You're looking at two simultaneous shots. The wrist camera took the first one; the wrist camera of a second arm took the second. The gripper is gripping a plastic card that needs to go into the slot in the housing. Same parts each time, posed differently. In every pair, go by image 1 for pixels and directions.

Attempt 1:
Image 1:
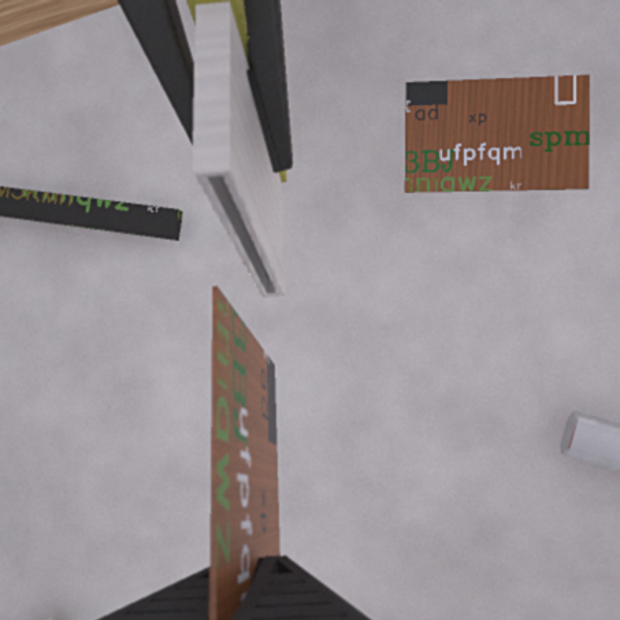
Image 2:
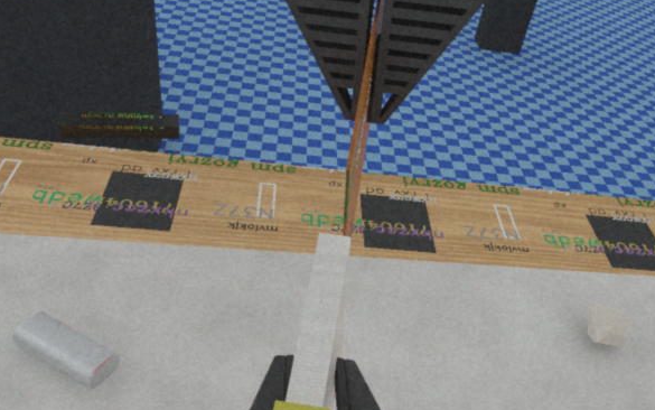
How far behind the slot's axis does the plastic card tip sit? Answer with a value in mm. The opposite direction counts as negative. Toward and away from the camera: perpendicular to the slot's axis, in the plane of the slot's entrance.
0
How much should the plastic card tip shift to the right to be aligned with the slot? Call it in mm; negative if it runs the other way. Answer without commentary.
0
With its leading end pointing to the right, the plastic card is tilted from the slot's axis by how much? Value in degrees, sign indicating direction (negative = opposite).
0
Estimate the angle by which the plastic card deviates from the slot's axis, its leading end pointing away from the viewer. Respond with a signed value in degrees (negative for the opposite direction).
0
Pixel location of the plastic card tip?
[250, 333]
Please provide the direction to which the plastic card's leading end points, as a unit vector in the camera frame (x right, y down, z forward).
[-0.06, -0.95, 0.30]
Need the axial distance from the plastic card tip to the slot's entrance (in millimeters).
19 mm

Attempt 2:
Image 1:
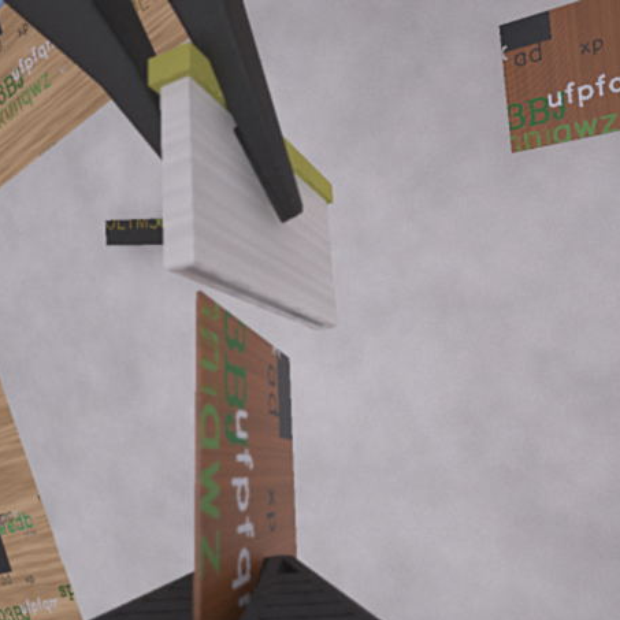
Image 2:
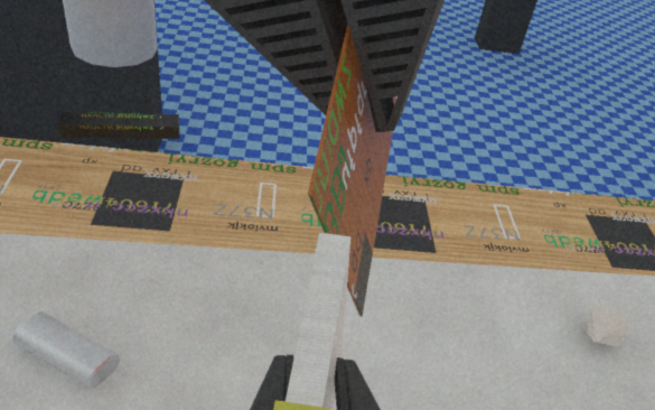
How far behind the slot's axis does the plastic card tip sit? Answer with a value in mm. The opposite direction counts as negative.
-6
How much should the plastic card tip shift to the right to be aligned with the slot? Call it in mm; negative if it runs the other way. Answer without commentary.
4
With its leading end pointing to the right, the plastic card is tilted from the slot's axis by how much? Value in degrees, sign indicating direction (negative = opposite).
2
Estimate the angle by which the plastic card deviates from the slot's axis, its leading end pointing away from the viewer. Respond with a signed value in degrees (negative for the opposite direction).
1
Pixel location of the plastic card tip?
[253, 331]
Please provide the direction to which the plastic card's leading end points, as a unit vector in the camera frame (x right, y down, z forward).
[-0.06, -0.96, 0.26]
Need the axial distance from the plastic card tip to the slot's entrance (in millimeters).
7 mm

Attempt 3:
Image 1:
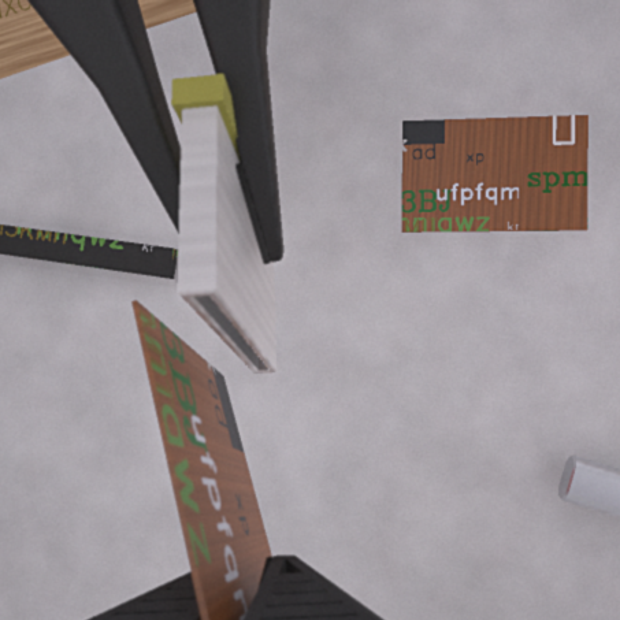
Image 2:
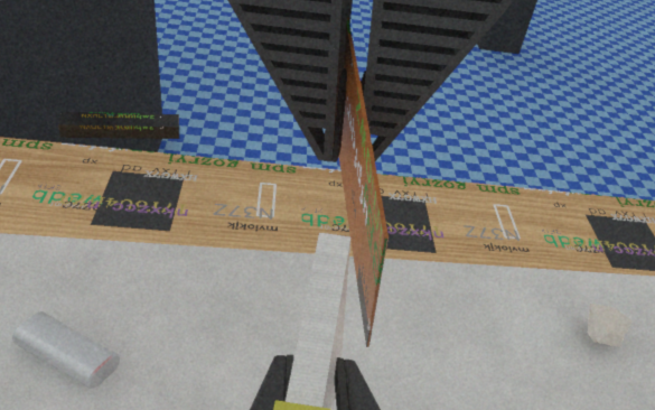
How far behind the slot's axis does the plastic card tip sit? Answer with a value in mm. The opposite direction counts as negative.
0
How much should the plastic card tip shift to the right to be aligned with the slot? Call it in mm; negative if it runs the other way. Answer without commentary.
10
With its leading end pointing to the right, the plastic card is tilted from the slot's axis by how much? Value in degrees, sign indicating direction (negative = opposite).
-14
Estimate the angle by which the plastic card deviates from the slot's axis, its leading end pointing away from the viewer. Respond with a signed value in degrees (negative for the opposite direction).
5
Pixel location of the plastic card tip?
[187, 346]
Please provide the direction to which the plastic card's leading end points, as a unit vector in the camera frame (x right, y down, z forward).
[-0.31, -0.90, 0.31]
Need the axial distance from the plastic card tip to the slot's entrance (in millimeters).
1 mm

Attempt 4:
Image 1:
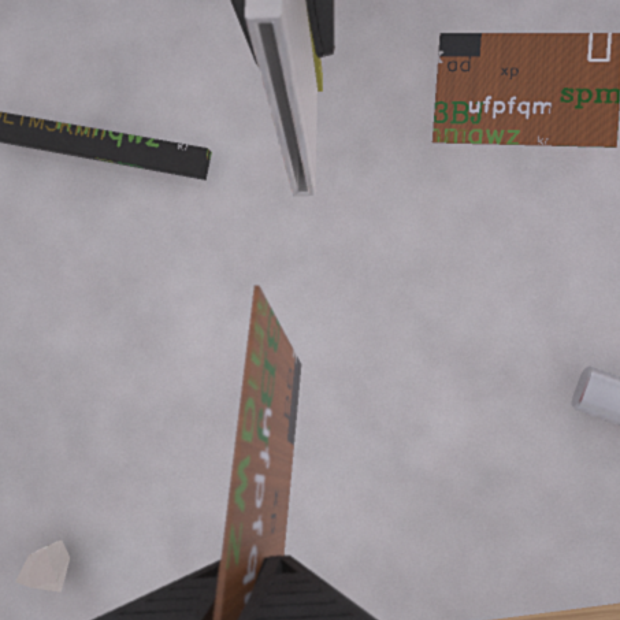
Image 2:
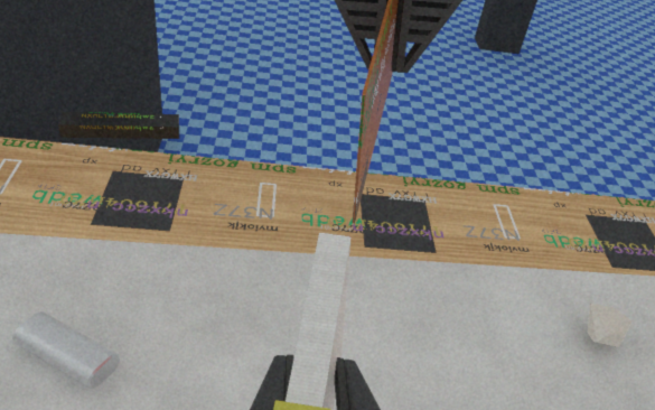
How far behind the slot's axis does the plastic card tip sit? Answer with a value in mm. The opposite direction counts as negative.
4
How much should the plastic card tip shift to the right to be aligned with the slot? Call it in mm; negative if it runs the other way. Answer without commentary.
0
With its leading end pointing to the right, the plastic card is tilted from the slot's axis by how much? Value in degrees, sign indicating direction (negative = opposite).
4
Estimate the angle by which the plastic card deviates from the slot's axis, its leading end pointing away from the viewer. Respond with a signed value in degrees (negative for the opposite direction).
-1
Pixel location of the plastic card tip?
[283, 332]
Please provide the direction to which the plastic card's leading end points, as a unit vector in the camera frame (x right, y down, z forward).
[0.07, -0.96, 0.29]
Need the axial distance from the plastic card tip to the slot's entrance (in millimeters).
46 mm

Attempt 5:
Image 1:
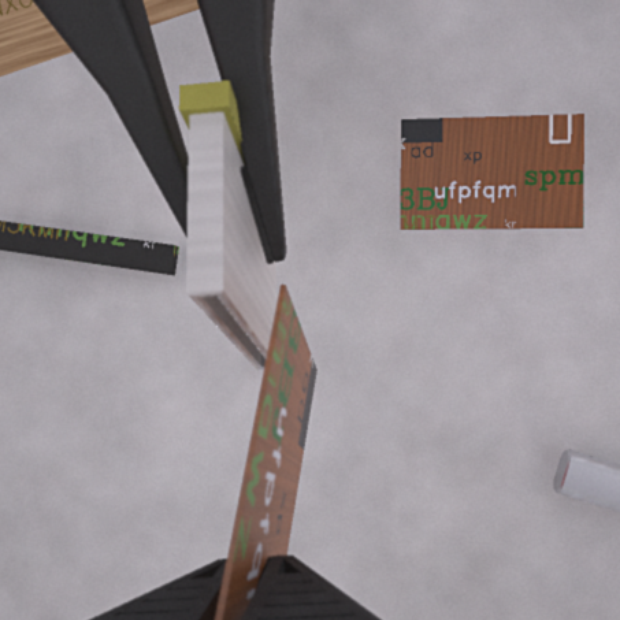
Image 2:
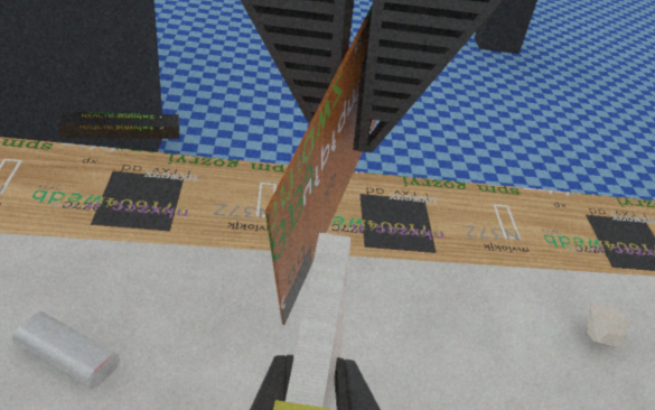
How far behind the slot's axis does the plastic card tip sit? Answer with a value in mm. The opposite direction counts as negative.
-8
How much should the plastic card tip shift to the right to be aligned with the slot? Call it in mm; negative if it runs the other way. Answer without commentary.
-13
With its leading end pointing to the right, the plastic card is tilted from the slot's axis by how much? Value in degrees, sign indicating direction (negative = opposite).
12
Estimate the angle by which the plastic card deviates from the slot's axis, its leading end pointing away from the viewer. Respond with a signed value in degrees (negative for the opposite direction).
0
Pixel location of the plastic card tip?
[303, 336]
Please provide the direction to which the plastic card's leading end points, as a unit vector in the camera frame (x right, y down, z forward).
[0.15, -0.94, 0.31]
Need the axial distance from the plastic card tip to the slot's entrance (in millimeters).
2 mm
